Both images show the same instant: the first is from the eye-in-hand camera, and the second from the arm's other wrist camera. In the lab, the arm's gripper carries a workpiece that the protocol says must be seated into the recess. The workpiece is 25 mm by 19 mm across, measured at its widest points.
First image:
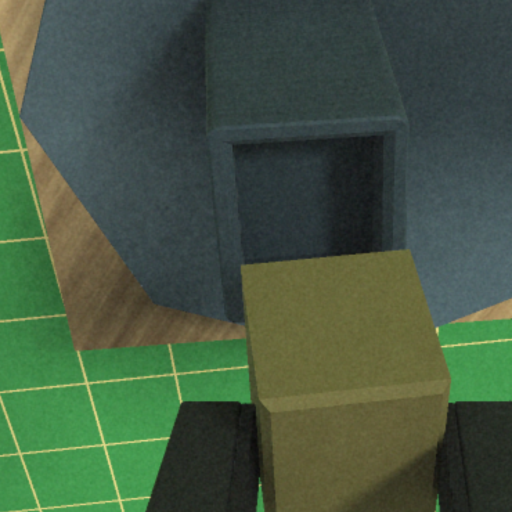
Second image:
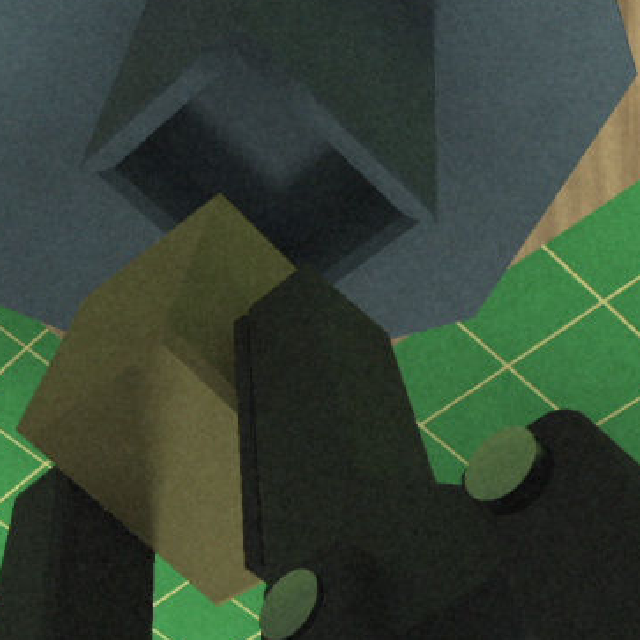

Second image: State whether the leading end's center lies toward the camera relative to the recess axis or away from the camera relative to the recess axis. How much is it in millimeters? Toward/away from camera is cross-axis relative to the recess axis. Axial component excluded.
0 mm

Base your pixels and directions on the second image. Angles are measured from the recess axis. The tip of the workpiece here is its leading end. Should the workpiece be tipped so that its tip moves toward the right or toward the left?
Its tip should move toward the left.

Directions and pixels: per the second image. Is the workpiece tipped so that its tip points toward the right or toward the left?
Its tip points toward the right.

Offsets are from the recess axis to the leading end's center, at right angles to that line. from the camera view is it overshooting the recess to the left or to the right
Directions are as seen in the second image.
to the right

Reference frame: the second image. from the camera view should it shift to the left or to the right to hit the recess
to the left

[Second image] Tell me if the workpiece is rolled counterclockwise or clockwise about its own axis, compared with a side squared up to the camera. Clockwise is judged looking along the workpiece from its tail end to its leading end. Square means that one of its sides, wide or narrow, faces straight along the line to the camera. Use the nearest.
Clockwise
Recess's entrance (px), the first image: (312, 227)
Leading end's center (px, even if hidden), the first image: (324, 332)
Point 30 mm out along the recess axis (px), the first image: (332, 371)
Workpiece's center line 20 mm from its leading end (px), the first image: (351, 460)
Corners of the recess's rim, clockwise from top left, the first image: (232, 149), (385, 140), (382, 296), (246, 306)
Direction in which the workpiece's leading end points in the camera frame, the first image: [-0.15, -0.69, 0.70]
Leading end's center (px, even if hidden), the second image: (242, 329)
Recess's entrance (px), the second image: (256, 196)
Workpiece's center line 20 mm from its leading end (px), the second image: (196, 465)
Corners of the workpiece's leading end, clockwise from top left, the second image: (100, 293), (222, 200), (388, 366), (260, 443)
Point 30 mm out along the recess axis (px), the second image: (225, 363)
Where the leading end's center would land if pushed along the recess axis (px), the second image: (265, 201)
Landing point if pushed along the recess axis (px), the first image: (309, 221)

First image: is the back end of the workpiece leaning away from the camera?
yes

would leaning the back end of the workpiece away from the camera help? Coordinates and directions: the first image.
no
